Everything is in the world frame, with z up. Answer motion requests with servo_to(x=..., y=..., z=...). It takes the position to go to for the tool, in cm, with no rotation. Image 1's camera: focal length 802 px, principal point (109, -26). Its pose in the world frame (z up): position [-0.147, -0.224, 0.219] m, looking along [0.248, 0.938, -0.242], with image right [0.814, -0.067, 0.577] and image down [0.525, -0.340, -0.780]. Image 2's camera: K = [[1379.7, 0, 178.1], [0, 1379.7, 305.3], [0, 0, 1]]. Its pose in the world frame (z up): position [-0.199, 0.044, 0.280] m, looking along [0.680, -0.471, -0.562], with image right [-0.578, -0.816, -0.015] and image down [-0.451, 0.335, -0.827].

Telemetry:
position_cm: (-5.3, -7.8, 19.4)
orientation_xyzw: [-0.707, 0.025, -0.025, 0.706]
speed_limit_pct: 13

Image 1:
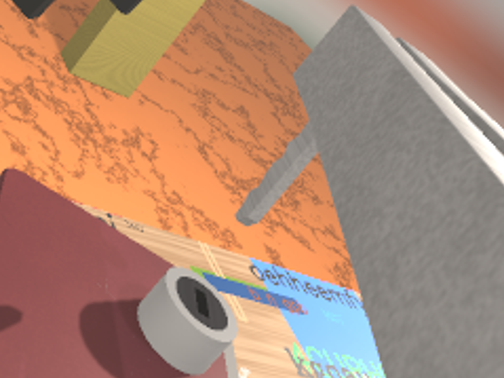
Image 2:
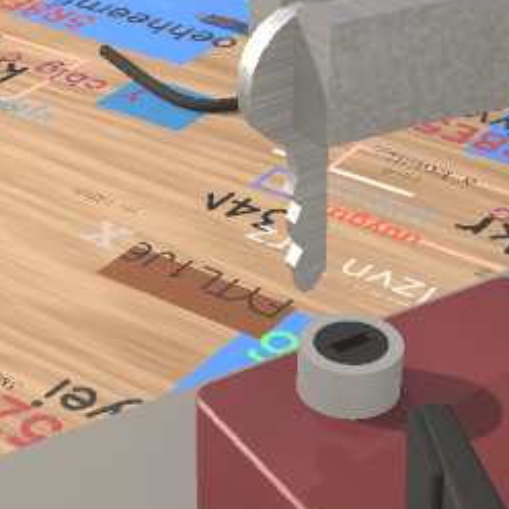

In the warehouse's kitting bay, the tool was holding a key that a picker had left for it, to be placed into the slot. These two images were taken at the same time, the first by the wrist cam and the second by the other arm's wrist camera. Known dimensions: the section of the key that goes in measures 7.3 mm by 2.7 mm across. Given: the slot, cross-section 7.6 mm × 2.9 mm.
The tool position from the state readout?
(-5.3, -7.8, 19.4)
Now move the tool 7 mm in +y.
servo_to(x=-5.3, y=-7.1, z=19.4)
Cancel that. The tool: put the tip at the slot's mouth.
servo_to(x=-5.4, y=-8.9, z=17.9)
